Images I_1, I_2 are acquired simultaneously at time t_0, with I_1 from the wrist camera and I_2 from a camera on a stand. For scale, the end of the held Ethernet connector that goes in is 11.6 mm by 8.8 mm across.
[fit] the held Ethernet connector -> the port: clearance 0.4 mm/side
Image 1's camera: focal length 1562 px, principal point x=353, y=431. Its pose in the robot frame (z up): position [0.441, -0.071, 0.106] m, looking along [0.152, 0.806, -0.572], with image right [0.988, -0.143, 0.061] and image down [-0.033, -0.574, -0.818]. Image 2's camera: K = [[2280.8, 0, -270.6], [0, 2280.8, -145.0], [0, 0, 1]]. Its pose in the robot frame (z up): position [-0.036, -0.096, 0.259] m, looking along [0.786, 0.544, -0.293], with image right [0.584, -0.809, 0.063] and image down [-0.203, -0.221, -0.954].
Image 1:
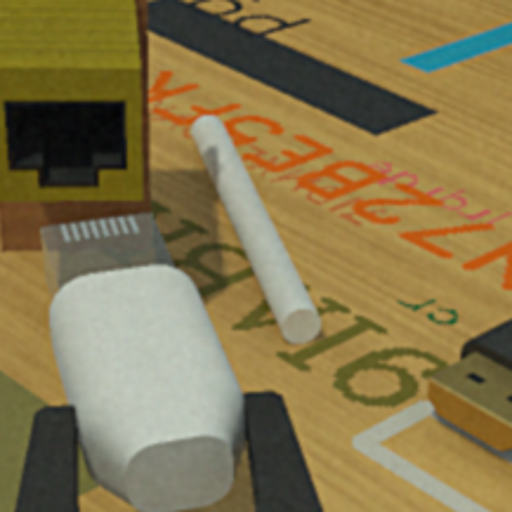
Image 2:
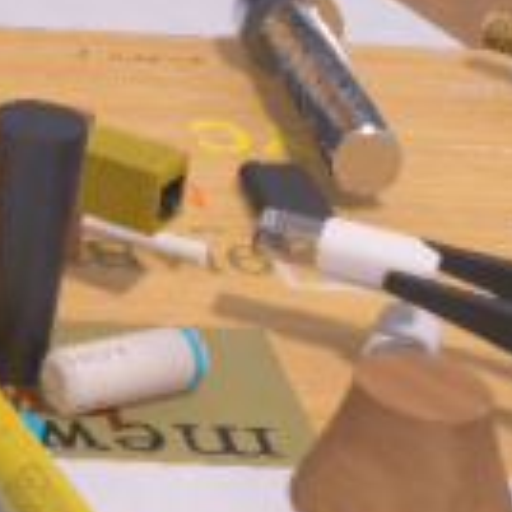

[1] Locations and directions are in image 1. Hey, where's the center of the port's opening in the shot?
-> x=66, y=136

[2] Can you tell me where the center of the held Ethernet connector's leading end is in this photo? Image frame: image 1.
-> x=98, y=246

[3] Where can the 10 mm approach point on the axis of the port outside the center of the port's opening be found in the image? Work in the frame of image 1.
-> x=66, y=174

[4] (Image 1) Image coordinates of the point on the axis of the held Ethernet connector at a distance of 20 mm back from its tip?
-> x=134, y=346

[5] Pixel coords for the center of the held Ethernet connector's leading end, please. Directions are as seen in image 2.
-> x=258, y=229

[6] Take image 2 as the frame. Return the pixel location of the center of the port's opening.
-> x=171, y=195

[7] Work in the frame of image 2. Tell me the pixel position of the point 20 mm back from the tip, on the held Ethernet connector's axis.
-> x=343, y=251

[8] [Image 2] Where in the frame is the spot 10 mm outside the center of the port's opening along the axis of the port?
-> x=209, y=207

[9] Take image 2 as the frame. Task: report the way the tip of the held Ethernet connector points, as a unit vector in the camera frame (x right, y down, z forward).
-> [-0.89, -0.19, 0.41]

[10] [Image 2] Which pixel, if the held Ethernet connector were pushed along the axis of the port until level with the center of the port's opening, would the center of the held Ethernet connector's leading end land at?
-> x=175, y=201

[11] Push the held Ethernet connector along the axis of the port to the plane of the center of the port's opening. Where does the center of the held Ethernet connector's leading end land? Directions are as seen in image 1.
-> x=96, y=158

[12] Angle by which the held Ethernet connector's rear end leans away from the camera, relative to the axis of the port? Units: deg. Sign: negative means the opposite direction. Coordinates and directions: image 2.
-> 8.2

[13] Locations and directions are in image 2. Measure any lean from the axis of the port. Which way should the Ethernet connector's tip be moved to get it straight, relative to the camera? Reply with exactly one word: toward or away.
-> away

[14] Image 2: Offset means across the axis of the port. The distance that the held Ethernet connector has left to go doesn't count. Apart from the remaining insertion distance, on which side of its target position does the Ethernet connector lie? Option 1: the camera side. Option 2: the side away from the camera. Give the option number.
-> 2

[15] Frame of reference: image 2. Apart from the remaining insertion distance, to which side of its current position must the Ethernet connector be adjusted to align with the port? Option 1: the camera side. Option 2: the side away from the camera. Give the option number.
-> 1

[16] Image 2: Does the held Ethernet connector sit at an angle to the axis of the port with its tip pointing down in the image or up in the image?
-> Down

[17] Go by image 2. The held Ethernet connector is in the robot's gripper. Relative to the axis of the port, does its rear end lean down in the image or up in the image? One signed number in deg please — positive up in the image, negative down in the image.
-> 3.7

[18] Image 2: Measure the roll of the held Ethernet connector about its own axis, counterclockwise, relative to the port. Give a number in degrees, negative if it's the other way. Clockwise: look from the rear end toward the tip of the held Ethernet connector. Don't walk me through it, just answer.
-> 2.9

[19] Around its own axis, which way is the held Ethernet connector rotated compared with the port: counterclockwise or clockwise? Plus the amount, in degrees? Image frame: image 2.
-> 2.9 degrees counterclockwise
